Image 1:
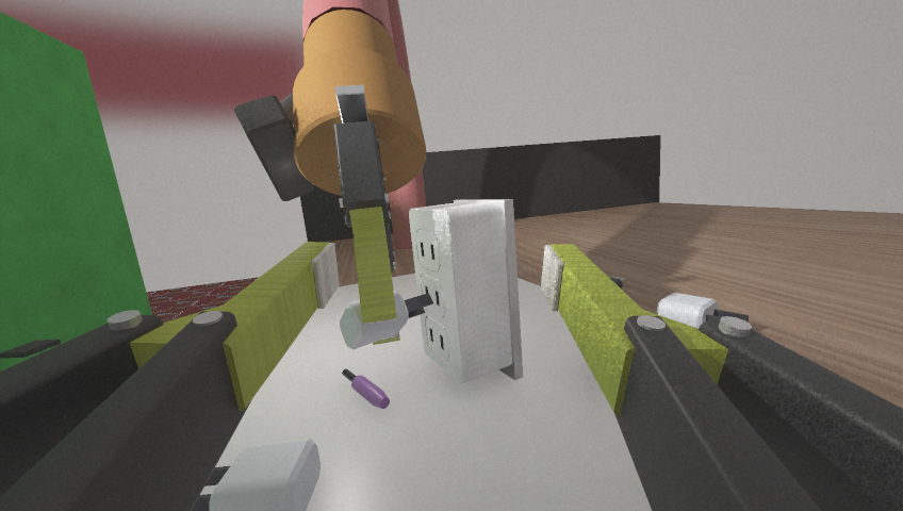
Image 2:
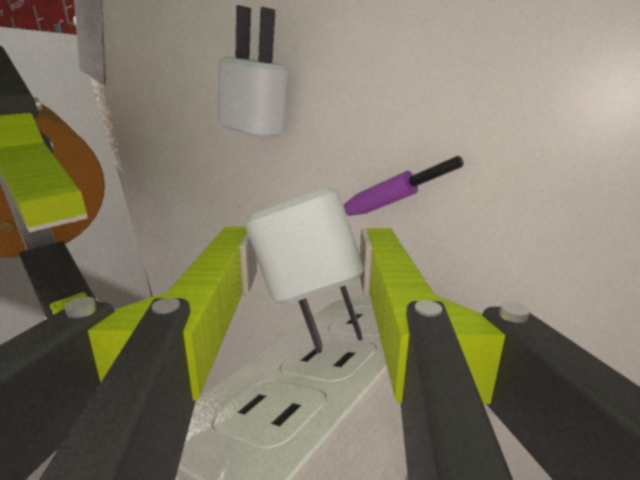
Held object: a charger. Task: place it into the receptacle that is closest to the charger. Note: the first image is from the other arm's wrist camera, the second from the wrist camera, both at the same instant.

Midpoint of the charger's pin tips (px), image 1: x=426, y=303
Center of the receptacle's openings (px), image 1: x=432, y=295
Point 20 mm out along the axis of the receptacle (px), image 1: x=397, y=304
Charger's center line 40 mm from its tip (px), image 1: x=357, y=325
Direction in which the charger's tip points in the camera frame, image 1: [0.81, -0.19, 0.55]
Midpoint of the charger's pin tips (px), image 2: x=340, y=343
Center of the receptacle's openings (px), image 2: x=327, y=356
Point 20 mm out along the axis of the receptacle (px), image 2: x=310, y=294
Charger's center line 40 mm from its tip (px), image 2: x=295, y=217
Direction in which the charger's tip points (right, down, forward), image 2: [0.33, 0.94, 0.09]
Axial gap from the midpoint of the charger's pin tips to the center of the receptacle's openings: 2.4 mm
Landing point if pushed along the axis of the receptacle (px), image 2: x=342, y=350
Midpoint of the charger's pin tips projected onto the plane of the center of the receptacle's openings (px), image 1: x=430, y=302
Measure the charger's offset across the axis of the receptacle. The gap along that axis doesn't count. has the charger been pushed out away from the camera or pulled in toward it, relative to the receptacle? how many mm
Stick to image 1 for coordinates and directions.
pushed out away from the camera, 3.8 mm
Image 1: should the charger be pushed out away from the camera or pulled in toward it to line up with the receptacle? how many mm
pulled in toward the camera, 3.8 mm
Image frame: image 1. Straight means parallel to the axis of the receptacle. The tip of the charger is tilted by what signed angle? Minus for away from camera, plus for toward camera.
-5.7°
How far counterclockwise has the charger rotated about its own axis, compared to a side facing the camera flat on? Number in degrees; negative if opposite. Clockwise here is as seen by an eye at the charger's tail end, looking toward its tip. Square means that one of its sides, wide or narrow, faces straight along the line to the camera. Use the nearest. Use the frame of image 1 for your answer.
15.6
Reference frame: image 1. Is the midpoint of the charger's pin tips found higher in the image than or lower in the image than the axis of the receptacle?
Lower
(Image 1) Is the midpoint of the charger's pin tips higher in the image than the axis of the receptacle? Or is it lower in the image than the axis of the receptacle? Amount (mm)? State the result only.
Lower, 3.2 mm
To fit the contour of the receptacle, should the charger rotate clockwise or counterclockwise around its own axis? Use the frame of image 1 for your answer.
Clockwise
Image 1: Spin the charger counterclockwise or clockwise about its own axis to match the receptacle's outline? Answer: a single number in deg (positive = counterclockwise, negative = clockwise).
-36.6
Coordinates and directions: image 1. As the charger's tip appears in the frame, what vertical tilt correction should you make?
Tip tilted down
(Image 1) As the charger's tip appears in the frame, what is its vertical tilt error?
Tip tilted up
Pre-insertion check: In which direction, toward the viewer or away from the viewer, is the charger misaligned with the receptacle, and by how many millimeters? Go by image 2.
Away from the viewer, 1.4 mm
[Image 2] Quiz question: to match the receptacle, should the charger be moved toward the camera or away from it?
Toward it
